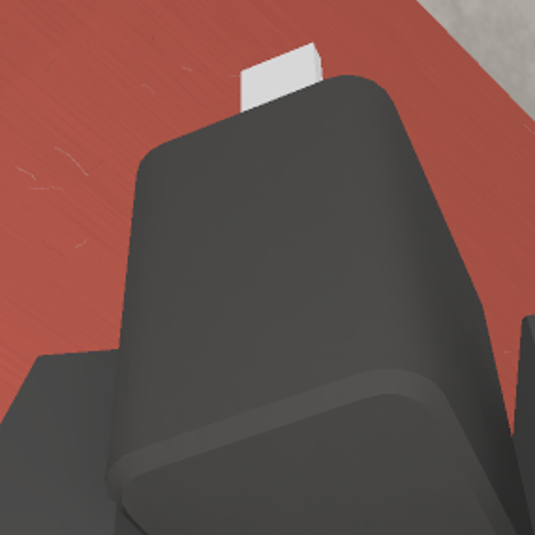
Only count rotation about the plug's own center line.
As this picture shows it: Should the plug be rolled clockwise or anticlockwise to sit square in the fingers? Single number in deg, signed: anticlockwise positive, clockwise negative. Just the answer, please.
-20
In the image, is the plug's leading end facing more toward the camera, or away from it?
Away
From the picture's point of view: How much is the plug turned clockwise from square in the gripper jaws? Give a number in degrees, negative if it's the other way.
-20
